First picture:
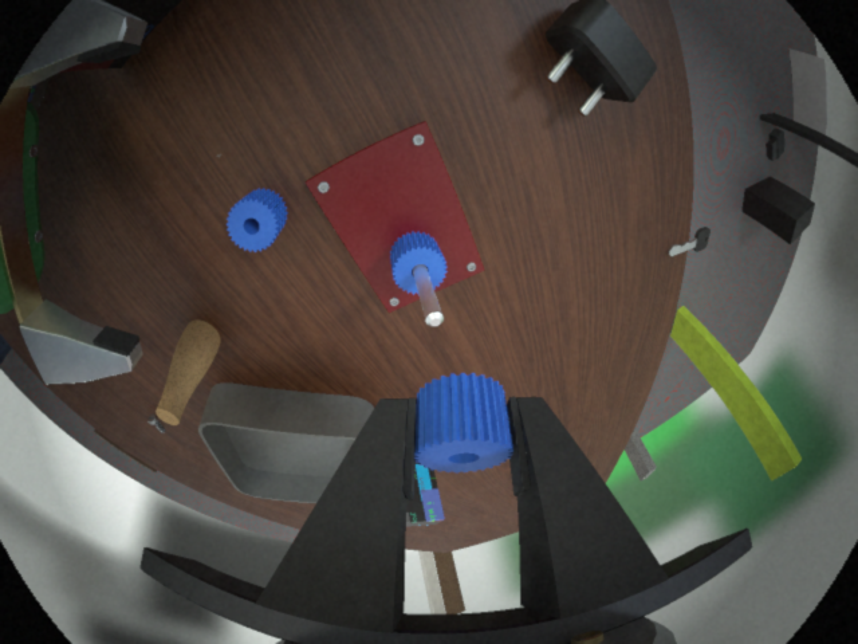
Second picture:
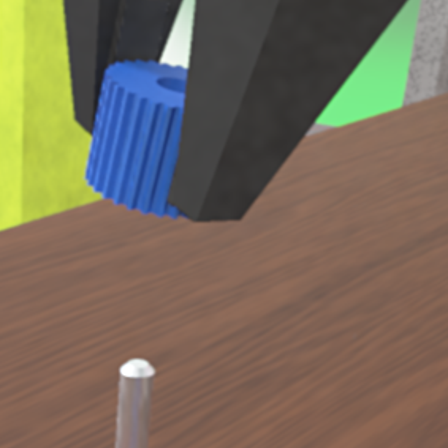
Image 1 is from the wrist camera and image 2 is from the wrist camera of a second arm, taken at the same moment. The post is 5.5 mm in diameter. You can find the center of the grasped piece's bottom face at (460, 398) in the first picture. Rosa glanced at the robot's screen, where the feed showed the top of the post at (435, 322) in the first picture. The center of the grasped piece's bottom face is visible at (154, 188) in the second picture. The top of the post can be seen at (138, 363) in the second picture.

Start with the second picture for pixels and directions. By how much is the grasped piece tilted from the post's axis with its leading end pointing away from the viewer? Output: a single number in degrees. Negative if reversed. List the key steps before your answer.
Leading end at (154, 188)
10 mm back along its center line: (170, 122)
If it were straight, that would be at (159, 119)
The difference has a component of 1.6 px toward the viewer
At about 1.37 px/mm, that's 1.6 / 1.37 = 1.2 mm
Its rear end leans asin(1.2 / 10) = 7° that way, so its leading end points away from the viewer
Answer: 7
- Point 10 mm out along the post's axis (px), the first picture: (442, 344)
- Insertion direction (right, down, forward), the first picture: [-0.18, -0.63, 0.76]
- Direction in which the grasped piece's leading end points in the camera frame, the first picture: [0.01, -0.69, 0.72]
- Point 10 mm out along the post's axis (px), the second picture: (142, 305)
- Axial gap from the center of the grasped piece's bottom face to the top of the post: 28.1 mm
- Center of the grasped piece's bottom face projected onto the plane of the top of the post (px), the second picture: (140, 361)
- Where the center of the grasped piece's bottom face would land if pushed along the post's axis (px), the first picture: (437, 324)

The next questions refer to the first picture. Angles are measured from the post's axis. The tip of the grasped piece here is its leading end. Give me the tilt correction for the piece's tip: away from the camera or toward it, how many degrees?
Away from the camera, 2°

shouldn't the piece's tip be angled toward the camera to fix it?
no
